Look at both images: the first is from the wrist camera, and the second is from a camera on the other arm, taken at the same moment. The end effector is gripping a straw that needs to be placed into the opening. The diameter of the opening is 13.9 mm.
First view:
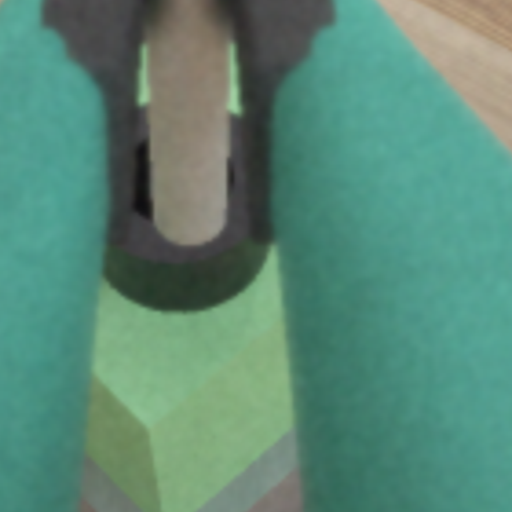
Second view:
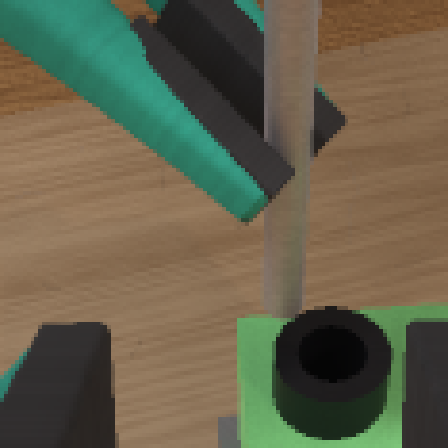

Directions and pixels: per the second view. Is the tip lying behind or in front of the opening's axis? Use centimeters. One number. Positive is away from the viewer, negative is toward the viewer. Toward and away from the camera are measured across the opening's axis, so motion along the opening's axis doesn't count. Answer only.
0.46
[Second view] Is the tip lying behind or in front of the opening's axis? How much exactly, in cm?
0.46 cm behind
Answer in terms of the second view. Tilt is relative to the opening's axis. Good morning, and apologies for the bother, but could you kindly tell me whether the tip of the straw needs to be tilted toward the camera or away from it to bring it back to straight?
Toward
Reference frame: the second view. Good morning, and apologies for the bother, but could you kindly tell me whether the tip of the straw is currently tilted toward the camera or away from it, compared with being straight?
Away
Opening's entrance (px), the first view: [176, 177]
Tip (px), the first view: [189, 214]
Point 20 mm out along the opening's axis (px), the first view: [169, 79]
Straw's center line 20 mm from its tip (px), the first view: [188, 107]
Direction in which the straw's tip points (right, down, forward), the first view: [0.02, 0.65, 0.76]
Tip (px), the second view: [283, 302]
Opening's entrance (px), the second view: [332, 353]
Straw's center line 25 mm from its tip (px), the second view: [285, 218]
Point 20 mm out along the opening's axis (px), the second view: [337, 289]
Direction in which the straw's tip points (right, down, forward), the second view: [0.01, 0.51, 0.86]
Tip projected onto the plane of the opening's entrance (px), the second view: [282, 333]
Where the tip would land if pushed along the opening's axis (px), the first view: [192, 255]
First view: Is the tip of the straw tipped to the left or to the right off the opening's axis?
Left
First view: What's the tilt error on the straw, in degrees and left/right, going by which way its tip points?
2° left
